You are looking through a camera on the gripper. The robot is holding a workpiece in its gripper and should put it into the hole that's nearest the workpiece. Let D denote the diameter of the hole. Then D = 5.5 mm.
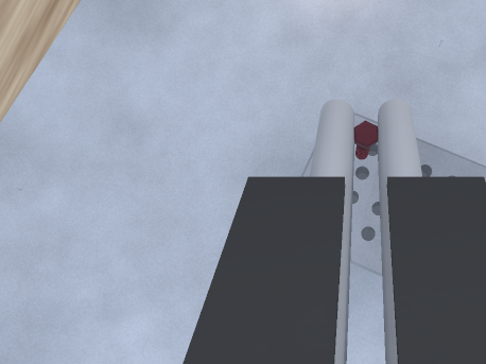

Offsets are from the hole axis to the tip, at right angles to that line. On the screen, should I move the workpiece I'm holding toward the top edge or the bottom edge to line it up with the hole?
top

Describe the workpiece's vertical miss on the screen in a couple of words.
Too far down

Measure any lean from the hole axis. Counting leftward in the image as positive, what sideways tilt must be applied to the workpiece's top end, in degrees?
3°
